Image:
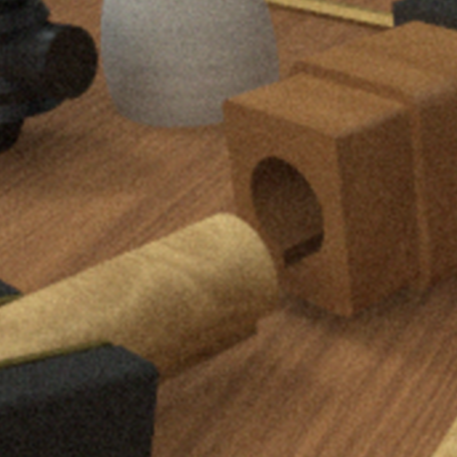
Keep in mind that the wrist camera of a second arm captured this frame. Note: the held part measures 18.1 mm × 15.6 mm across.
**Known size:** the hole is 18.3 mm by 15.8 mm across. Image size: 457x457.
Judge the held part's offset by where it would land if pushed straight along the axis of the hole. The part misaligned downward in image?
Yes
